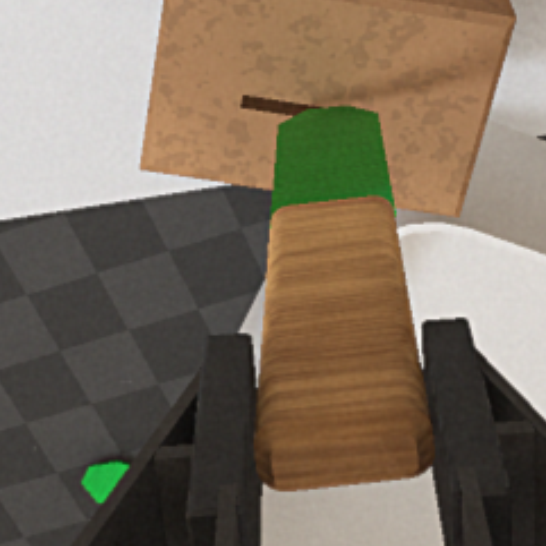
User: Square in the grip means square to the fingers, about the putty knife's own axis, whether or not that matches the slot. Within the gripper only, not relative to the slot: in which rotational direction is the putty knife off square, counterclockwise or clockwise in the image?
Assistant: Counterclockwise

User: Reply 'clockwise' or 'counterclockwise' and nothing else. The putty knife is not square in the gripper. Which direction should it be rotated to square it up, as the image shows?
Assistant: clockwise

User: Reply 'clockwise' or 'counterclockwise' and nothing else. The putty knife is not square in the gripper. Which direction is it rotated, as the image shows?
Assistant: counterclockwise

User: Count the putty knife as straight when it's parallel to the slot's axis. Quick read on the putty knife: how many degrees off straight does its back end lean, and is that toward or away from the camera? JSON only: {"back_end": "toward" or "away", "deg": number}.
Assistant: {"back_end": "toward", "deg": 11.4}

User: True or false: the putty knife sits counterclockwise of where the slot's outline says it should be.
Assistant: True.

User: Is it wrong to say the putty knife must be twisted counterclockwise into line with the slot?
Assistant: Yes

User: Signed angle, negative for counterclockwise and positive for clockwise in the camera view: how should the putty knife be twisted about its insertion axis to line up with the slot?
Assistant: 17.4°

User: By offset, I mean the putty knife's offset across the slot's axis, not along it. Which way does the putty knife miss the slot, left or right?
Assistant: right

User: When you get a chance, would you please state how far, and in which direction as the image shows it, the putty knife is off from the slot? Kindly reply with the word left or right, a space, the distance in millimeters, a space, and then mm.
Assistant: right 7 mm

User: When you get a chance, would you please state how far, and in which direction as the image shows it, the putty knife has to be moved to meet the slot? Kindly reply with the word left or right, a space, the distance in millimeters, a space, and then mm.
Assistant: left 7 mm

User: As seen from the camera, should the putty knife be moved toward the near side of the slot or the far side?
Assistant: far

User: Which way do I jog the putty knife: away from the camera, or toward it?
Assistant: away

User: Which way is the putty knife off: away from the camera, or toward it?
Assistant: toward
